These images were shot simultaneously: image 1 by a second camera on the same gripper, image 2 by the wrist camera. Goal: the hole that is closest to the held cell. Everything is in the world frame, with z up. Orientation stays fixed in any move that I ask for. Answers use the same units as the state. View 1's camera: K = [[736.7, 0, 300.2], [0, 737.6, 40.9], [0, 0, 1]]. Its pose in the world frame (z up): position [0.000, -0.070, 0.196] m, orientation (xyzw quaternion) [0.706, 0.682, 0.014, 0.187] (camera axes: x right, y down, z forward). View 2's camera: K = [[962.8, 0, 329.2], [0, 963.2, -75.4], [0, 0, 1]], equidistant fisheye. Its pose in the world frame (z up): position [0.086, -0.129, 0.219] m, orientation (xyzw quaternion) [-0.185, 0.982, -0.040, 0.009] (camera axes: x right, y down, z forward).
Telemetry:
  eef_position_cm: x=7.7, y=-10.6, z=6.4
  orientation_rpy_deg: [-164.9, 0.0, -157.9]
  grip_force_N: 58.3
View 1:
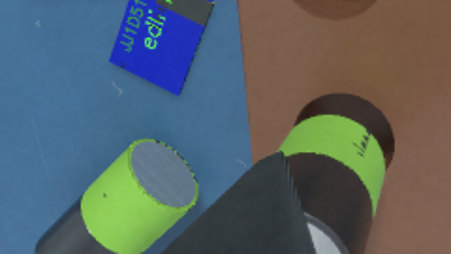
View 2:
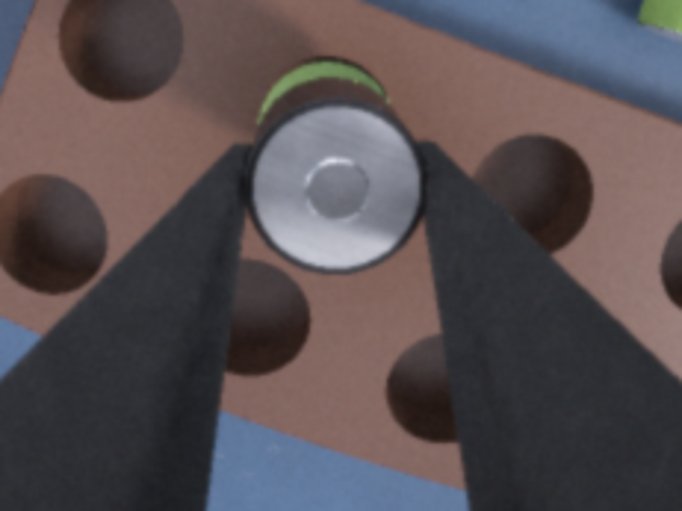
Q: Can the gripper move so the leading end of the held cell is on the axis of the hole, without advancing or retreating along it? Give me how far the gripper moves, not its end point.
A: x=0.0, y=0.0, z=0.0
